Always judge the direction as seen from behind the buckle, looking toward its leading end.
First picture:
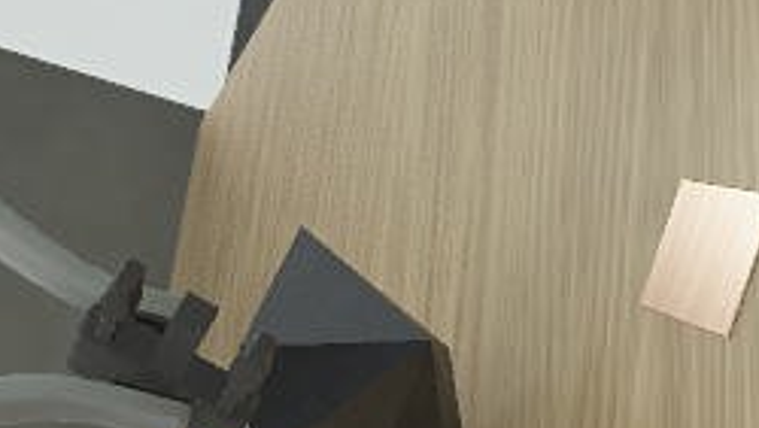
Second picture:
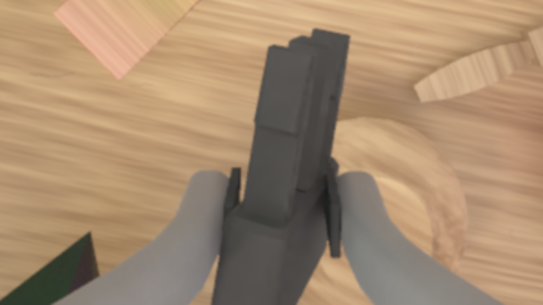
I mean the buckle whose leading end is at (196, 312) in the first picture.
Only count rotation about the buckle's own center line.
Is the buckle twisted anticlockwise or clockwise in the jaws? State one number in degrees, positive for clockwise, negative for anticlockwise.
-16.0
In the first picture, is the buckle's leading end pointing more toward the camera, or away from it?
Toward
